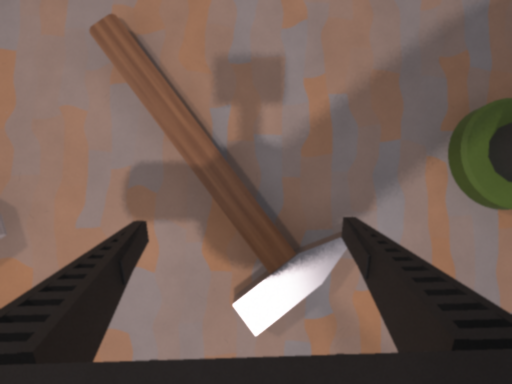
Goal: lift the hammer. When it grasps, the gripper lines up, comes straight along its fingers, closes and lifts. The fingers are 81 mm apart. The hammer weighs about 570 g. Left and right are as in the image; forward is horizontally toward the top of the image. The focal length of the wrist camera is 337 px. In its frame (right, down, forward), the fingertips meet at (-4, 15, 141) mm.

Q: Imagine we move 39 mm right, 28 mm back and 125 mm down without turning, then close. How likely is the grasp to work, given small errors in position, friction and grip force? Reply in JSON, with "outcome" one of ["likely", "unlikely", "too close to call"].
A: {"outcome": "too close to call"}

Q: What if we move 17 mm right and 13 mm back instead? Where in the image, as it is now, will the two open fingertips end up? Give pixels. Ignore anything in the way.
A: (189, 262) and (383, 257)

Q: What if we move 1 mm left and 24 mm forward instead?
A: (146, 173) and (338, 170)
